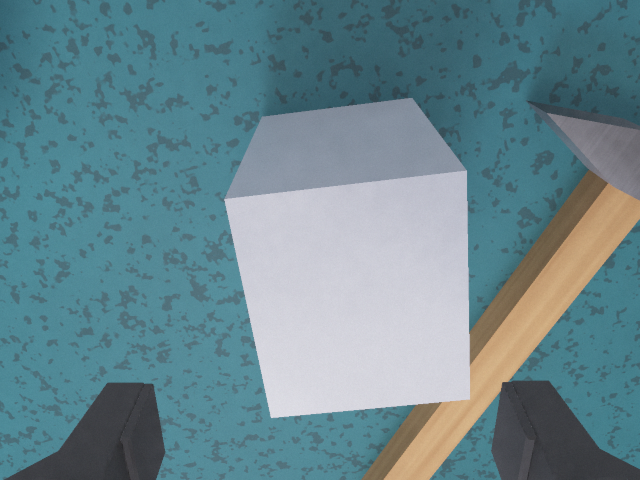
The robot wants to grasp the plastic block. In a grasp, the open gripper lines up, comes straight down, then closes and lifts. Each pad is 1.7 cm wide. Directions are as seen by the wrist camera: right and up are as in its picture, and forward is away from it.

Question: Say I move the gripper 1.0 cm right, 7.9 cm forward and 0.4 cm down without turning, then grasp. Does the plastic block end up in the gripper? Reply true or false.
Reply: false

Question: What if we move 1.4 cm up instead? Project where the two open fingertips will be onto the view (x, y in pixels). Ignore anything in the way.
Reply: (160, 346) and (495, 344)

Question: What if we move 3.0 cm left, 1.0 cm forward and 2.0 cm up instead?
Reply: (30, 305) and (334, 303)

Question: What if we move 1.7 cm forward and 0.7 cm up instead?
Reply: (182, 360) and (471, 358)

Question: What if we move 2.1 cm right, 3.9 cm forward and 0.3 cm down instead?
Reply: (282, 381) and (528, 380)

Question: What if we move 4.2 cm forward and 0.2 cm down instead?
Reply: (205, 374) and (445, 373)

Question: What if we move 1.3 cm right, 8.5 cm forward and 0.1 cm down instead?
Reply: (270, 342) and (456, 341)

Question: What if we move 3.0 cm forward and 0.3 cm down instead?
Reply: (195, 392) and (456, 390)
